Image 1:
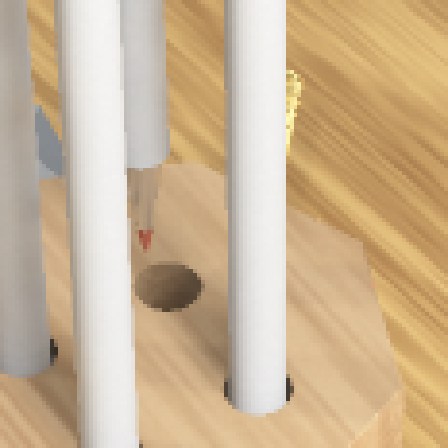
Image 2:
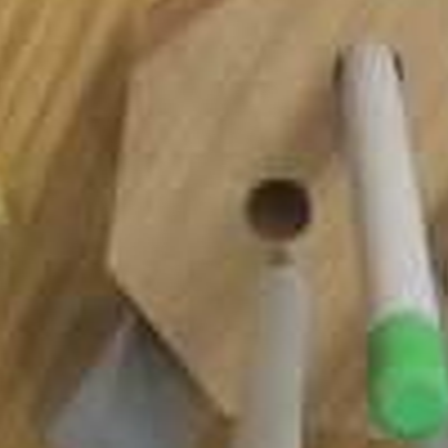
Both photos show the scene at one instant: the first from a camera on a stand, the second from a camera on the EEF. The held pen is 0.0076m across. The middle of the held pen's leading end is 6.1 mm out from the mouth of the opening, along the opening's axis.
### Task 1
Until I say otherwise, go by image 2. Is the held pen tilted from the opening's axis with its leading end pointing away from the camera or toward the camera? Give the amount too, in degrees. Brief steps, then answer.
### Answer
If it were straight, the held pen would be seen about 19° from end-on
It's seen about 21° from end-on
Its tail end leans 21 - 19 = 2° away from the camera, so its leading end points toward the camera
Answer: toward, 2 degrees
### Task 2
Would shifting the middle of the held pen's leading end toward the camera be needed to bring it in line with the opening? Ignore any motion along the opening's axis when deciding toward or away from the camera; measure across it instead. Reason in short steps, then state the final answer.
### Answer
Image 2: leading end at [281, 245], opening at [278, 210]
Image 1: leading end at [145, 249], opening at [168, 286]
Let g be the gap along the axis, d the offset away from image 2's camera, and s the offset to the right in image 2
s ≈ 0.5 mm
In image 2 it looks 4.8 mm out along the axis: 0.32 g + 0.95 d = 4.8
In image 1 it looks 5.0 mm out along the axis: 0.71 g + 0.33 d - 0.62 s = 5.0
Solving: g = 6.1 mm, d = 3.0 mm
Answer: yes
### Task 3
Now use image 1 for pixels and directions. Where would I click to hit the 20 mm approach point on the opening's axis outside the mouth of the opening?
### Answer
[164, 178]
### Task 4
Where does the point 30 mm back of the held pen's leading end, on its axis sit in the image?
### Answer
[138, 77]
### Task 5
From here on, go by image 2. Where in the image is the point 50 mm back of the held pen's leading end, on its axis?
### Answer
[270, 394]
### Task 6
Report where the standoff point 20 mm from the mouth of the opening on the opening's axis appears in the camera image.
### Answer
[278, 259]
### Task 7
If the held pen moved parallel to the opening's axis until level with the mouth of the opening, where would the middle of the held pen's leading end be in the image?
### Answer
[281, 230]
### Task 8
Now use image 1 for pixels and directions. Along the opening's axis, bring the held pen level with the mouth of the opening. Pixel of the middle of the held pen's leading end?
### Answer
[147, 282]
